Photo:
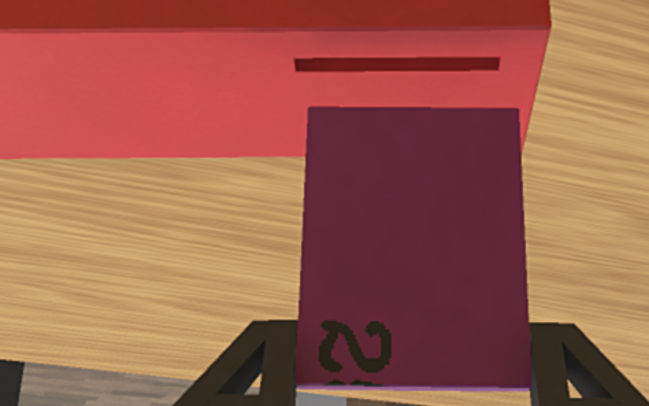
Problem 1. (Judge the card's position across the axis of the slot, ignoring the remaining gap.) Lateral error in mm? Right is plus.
1.8 mm

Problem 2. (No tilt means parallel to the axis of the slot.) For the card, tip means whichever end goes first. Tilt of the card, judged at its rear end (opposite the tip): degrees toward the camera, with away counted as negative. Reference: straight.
-3°

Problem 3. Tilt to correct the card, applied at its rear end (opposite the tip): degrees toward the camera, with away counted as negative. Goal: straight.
3°

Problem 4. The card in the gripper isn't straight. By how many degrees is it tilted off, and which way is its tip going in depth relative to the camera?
3°, tip toward the camera

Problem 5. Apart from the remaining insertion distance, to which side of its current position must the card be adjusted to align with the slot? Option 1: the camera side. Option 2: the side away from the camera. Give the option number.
2

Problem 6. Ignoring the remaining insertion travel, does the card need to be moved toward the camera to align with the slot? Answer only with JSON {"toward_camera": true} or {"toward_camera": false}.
{"toward_camera": false}
